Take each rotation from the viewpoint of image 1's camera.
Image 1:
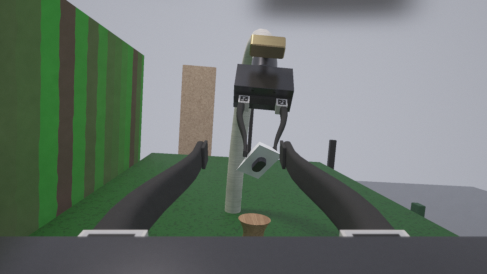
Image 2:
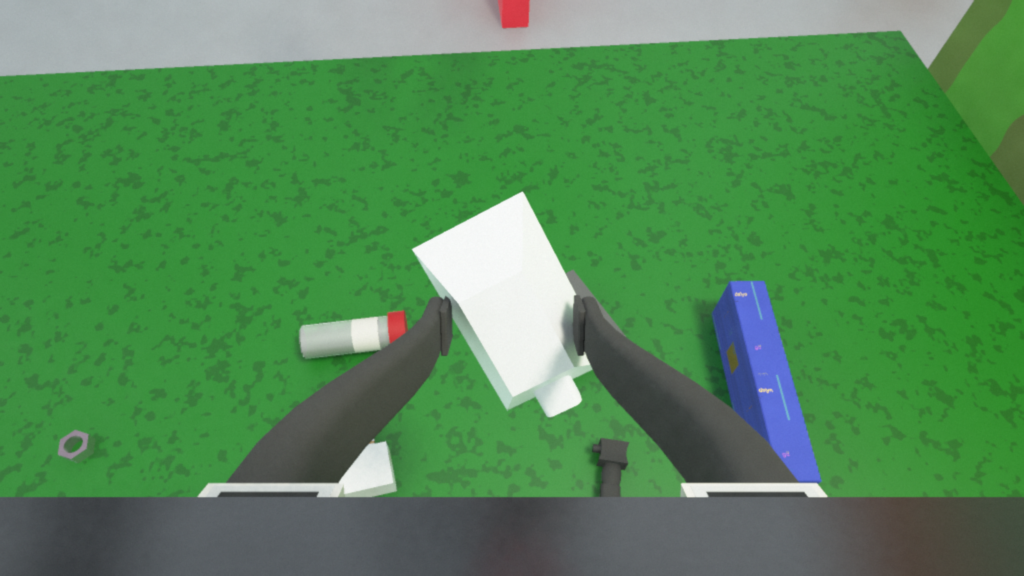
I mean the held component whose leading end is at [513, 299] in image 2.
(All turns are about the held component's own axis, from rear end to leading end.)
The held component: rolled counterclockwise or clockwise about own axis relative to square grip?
Clockwise
